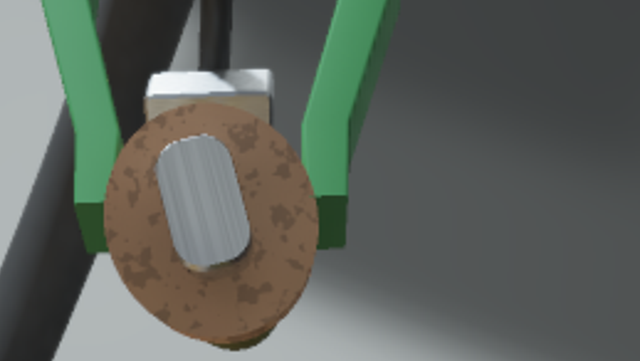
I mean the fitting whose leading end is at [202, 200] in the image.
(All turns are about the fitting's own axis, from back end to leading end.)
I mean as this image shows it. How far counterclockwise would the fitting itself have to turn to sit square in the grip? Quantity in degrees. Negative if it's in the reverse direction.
-13

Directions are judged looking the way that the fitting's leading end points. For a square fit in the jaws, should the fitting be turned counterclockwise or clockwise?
Counterclockwise

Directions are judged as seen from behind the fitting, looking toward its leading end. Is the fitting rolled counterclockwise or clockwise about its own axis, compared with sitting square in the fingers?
Clockwise
